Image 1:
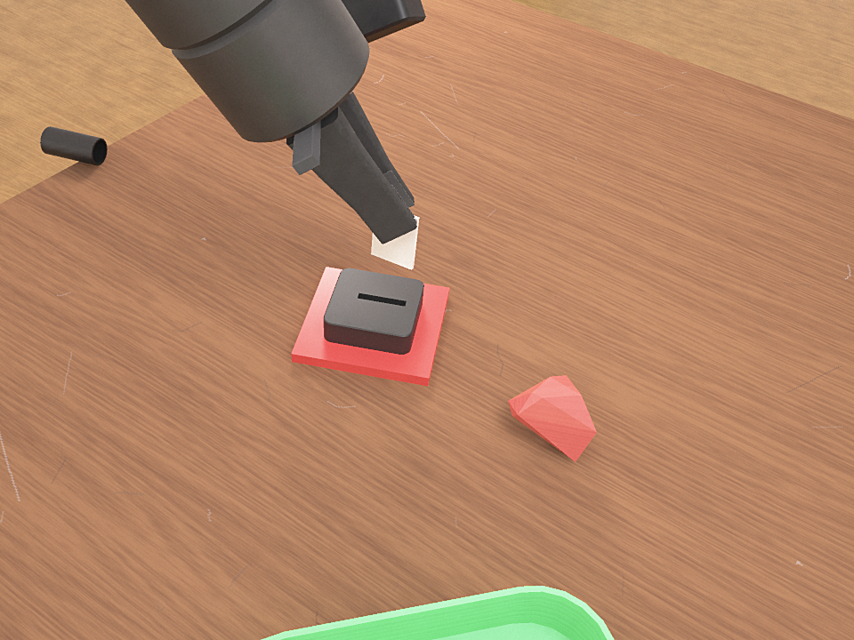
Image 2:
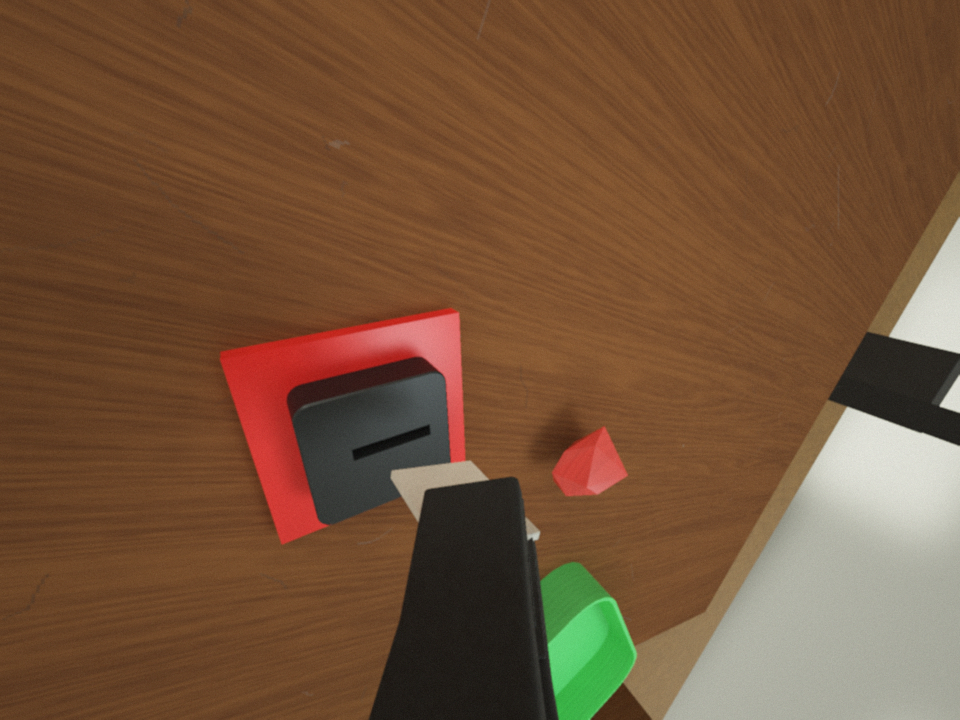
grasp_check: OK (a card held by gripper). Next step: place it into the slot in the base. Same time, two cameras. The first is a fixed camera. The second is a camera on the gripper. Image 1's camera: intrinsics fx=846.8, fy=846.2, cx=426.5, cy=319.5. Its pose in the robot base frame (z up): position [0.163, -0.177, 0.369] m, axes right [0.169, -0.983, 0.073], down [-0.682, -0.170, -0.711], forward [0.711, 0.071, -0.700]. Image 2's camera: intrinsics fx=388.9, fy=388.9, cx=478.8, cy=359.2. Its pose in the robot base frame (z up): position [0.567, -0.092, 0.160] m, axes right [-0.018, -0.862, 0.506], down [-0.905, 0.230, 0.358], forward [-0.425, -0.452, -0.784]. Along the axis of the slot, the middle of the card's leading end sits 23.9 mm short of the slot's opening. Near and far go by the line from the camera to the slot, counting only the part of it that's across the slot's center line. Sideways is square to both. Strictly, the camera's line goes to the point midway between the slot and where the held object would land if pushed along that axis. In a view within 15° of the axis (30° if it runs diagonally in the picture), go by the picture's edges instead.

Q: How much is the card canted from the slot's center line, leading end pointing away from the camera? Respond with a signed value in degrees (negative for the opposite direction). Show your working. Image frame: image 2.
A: Leading end at [432, 468]
10 mm back along its center line: [449, 488]
If it were straight, that would be at [448, 490]
The difference has a component of 1.3 px closer to the camera
At about 2.67 px/mm, that's 1.3 / 2.67 = 0.5 mm
Its back end leans asin(0.5 / 10) = 3° that way, so its leading end points farther from the camera
Final answer: 3
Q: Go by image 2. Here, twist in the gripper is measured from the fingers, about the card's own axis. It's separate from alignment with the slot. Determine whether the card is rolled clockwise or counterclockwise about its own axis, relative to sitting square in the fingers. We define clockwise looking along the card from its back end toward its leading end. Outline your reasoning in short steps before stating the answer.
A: Across its leading end, its midline runs from [391, 473] to [469, 463]
Square in the fingers, that would run from [393, 493] to [468, 445]
So it's rolled about 31° clockwise
Final answer: Clockwise
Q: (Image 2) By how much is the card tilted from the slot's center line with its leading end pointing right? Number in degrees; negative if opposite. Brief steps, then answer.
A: Leading end at [432, 468]
10 mm back along its center line: [449, 488]
If it were straight, that would be at [448, 490]
The difference has a component of 1.5 px right
At about 4.04 px/mm, that's 1.5 / 4.04 = 0.4 mm
Its back end leans asin(0.4 / 10) = 2° that way, so its leading end points left
Final answer: -2
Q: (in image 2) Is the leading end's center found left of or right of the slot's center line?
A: Right
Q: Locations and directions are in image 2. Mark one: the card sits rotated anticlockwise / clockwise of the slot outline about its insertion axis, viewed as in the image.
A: clockwise
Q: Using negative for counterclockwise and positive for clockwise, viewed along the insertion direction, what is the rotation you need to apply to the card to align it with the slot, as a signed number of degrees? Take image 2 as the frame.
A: -16°
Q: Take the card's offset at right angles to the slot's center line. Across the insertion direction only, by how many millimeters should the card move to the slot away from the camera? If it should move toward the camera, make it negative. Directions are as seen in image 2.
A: +3.3 mm
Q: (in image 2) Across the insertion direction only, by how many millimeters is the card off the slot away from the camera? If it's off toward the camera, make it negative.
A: -3.3 mm
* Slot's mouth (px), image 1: [381, 299]
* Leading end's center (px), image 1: [392, 261]
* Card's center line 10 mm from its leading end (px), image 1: [393, 245]
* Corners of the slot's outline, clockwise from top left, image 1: [358, 292], [406, 301], [405, 306], [357, 298]
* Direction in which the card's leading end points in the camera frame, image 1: [-0.10, 0.75, 0.66]
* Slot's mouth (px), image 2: [393, 441]
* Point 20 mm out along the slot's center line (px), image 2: [416, 478]
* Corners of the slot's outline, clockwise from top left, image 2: [351, 450], [429, 424], [430, 434], [353, 461]
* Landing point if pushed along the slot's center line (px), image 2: [402, 425]
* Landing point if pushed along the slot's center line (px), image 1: [390, 294]
